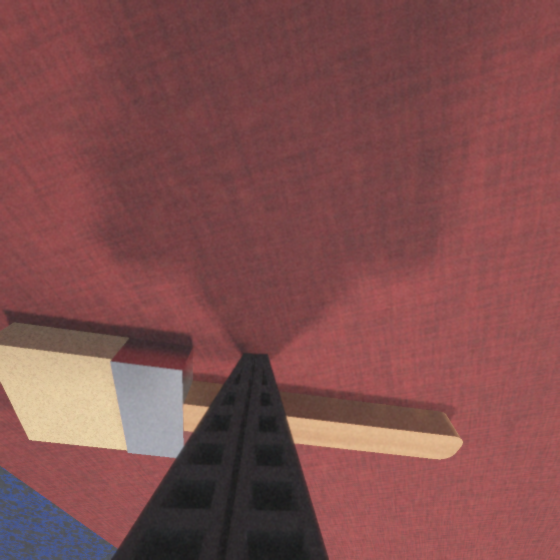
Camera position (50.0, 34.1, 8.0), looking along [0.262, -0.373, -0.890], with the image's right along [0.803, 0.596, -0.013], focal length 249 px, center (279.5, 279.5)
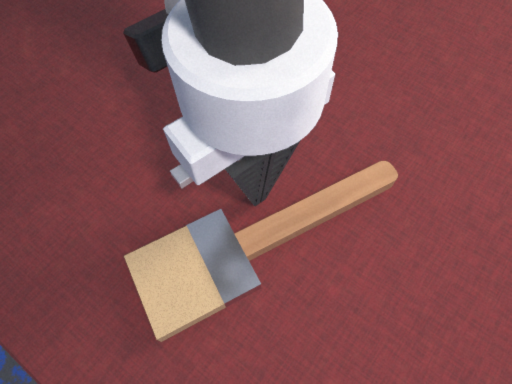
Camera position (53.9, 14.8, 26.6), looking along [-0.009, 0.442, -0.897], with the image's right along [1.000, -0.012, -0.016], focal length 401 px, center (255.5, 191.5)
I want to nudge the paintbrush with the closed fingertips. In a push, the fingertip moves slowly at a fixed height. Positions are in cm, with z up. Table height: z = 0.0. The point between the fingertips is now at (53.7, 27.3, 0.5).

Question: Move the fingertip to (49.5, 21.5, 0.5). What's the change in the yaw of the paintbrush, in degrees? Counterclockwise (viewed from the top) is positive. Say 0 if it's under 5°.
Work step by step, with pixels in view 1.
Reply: The push goes from (256, 363) to (108, 397).
In view 1, it goes mostly left.
The center of mass is at (191, 406). Projected to the push's height, it's at (192, 402).
The push's line passes above the center of mass.
Pushing left, above the center of mass, turns it counterclockwise.
Answer: 14
